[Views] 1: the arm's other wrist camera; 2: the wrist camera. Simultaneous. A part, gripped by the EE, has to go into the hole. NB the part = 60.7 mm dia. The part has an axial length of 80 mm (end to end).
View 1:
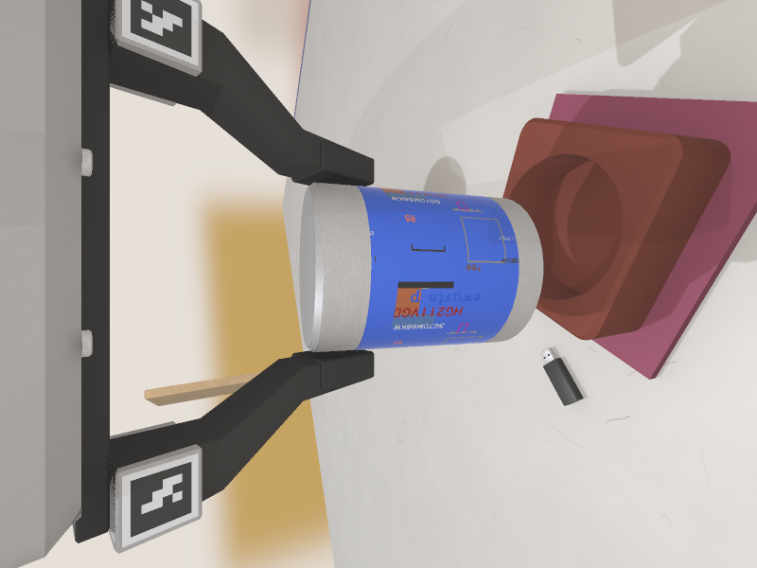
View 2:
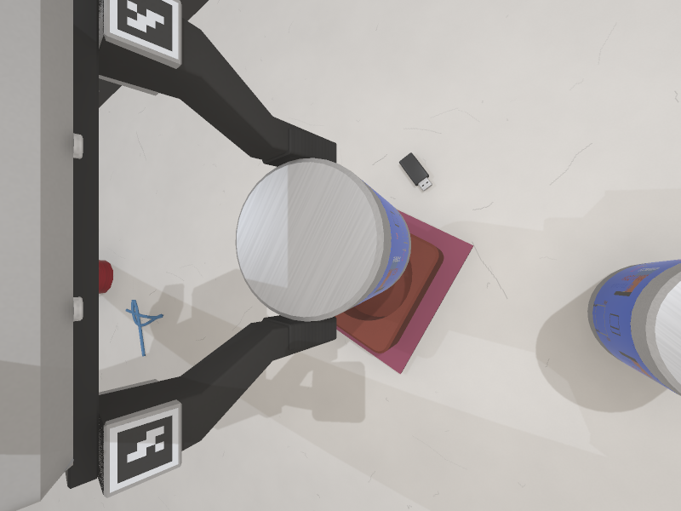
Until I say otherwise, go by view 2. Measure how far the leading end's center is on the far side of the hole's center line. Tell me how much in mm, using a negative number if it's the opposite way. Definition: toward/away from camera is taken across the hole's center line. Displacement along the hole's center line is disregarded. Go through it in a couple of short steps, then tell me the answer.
View 2: leading end at (360, 245), hole at (365, 273)
View 1: leading end at (495, 270), hole at (551, 229)
Let g be the gap along the axis, d the offset away from view 2's camera, and s the offset downward in view 2
s ≈ -17.1 mm
In view 2 it looks 4.2 mm out along the axis: 0.33 g + 0.94 d + 0.11 s = 4.2
In view 1 it looks 21.0 mm out along the axis: 0.67 g - 0.74 d - 0.02 s = 21.0
Solving: g = 27.4 mm, d = -3.1 mm
=> -3.1
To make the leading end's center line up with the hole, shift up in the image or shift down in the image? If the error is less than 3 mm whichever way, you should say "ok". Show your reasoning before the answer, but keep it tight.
Leading end at (360, 245), hole at (365, 273)
Gap along the axis ≈ 27.3 mm
Pushed straight in, it lands at (374, 249)
Its miss has a component of 25.1 px up in the image
Scale that way ≈ 1.47 px/mm
Offset = 25.1 / 1.47 = 17.1 mm
=> down
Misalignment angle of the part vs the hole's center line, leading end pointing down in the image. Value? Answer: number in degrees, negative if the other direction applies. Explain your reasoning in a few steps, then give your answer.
Leading end at (360, 245)
50 mm back along its center line: (330, 242)
If it were straight, that would be at (322, 234)
The difference has a component of 6.5 px down in the image
At about 2.18 px/mm, that's 6.5 / 2.18 = 3.0 mm
Its back end leans asin(3.0 / 50) = 3° that way, so its leading end points up in the image
=> -3
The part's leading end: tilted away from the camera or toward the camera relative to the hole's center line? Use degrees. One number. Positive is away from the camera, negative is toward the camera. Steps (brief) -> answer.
If it were straight, the part would be seen about 21° from end-on
It's seen about 16° from end-on
Its back end leans 21 - 16 = 5° toward the camera, so its leading end points away from the camera
=> 5
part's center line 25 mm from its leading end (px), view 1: (443, 269)
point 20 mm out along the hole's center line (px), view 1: (516, 230)
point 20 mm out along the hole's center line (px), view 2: (355, 273)
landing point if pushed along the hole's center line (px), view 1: (542, 267)
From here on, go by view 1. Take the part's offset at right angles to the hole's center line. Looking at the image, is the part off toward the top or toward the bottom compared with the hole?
It's off toward the bottom of the image.
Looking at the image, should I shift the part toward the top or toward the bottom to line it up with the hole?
Shift it toward the top of the image.
